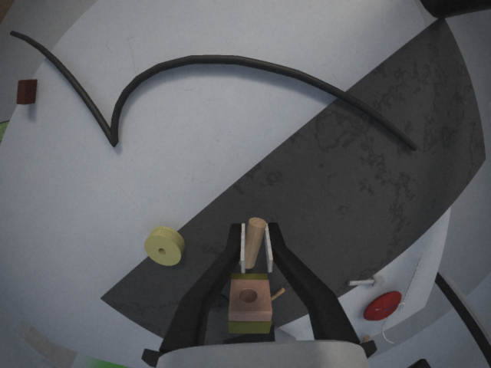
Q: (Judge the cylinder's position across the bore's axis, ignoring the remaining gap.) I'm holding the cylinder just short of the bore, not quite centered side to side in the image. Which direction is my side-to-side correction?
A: Rightward.
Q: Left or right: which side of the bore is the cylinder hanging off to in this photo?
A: left
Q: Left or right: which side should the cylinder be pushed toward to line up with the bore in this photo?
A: right
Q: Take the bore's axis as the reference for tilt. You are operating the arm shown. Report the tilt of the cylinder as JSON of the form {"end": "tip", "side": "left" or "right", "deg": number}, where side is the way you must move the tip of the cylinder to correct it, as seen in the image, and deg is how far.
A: {"end": "tip", "side": "right", "deg": 10}
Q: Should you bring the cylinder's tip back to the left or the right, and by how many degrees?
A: The right, 10°
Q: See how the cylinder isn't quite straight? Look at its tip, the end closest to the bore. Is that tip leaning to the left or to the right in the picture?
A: Left
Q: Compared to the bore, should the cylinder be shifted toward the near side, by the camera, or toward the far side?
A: Toward the near side, 14.8 mm.
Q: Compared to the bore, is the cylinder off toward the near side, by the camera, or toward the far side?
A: Toward the far side, 14.8 mm.
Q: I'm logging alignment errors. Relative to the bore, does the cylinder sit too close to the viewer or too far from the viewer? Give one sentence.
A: It sits too far from the viewer.
